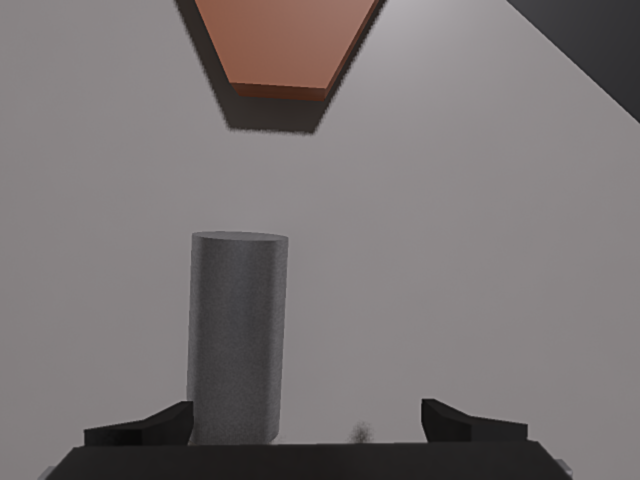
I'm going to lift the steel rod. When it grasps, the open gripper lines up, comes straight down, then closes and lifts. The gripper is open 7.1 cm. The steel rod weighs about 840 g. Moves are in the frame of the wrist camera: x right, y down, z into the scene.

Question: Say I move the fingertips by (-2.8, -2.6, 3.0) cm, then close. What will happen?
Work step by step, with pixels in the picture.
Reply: Open fingertips: (135, 317) and (329, 315)
Their height above the table: 5.2 cm
Way in: clear.
Between the pads: nothing. They close 1.2 cm short of it.
Answer: The fingers miss it, and close on air.
